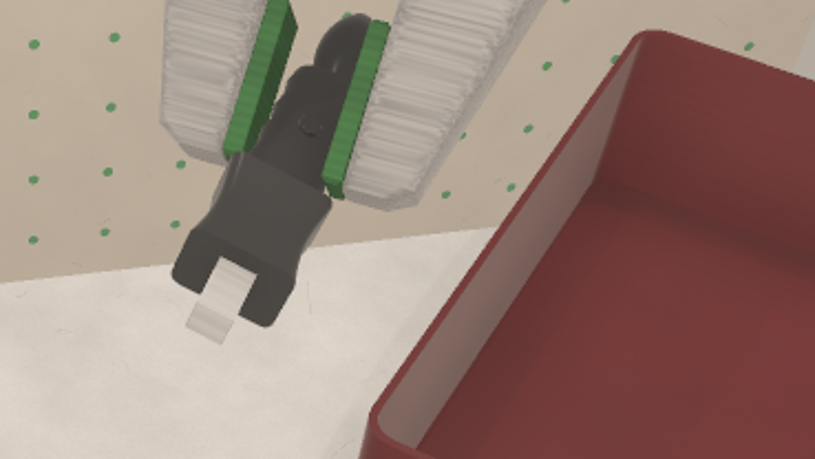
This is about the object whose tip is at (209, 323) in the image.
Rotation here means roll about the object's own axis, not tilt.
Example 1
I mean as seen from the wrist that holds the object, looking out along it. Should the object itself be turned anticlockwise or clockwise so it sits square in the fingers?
Clockwise
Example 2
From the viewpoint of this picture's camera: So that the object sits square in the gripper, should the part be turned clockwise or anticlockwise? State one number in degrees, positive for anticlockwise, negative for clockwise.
16
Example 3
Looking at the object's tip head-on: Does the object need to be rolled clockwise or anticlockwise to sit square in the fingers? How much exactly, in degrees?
16° anticlockwise
